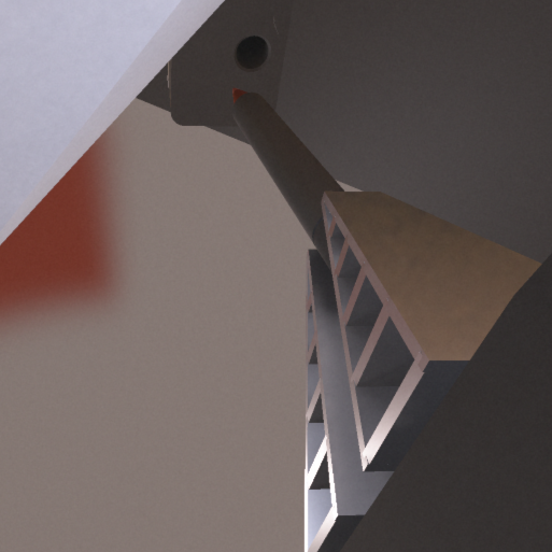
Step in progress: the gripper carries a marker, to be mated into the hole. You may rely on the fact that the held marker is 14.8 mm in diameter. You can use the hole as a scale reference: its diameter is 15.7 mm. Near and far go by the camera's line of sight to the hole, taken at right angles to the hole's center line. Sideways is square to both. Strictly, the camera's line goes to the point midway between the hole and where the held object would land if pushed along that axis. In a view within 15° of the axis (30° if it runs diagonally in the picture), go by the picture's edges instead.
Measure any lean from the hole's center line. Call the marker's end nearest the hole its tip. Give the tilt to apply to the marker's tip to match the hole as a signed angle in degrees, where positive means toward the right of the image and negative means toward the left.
+6.8°
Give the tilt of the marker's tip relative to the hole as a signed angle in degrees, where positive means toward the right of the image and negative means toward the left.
-6.8°
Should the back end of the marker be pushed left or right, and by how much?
Left, 6.8°
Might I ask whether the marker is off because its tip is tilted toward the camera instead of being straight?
No
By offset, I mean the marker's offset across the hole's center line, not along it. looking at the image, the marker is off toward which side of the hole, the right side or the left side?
the left side
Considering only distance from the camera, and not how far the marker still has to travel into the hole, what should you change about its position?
Move it closer to the camera
